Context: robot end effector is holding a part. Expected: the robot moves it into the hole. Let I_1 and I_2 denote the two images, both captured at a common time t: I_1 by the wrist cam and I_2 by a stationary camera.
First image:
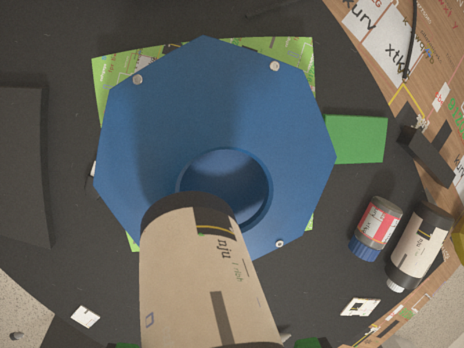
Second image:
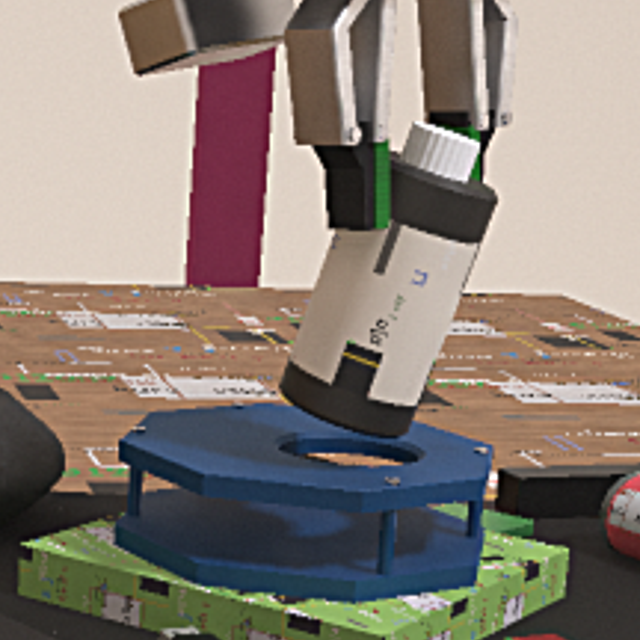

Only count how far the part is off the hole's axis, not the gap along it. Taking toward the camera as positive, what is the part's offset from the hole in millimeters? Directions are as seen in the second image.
20.6 mm

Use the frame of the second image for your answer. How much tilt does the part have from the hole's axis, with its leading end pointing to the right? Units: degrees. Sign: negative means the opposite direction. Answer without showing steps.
-15.4

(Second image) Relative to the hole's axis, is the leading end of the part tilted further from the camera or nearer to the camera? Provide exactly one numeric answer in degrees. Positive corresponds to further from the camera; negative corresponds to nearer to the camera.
1.5
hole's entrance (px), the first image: [225, 195]
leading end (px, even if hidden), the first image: [188, 226]
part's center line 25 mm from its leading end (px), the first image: [195, 268]
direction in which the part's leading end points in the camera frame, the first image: [-0.23, -0.54, 0.81]
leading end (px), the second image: [341, 413]
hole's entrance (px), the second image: [349, 447]
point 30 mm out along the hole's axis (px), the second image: [356, 361]
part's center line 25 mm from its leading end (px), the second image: [368, 342]
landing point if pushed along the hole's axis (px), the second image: [337, 460]
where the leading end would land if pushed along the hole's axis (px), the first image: [189, 211]
